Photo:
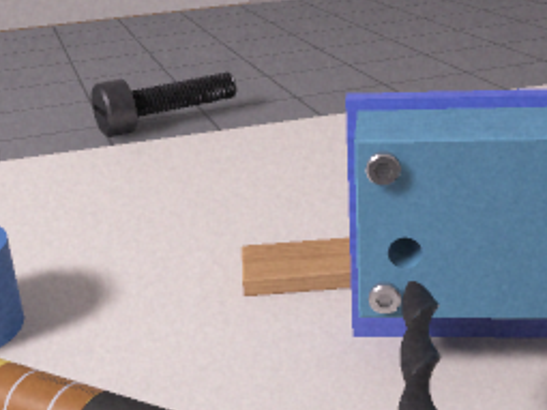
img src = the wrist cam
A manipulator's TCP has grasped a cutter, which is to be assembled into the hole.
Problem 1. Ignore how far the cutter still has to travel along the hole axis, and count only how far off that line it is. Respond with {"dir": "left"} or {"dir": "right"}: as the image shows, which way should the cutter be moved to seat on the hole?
{"dir": "left"}
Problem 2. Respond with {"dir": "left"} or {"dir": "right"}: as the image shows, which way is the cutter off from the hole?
{"dir": "right"}
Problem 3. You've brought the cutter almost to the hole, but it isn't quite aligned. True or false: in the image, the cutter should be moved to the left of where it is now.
True
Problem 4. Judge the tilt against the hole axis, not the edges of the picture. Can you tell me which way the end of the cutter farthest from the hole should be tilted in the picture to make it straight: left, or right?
Right
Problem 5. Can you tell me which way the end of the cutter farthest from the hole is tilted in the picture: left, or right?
Left
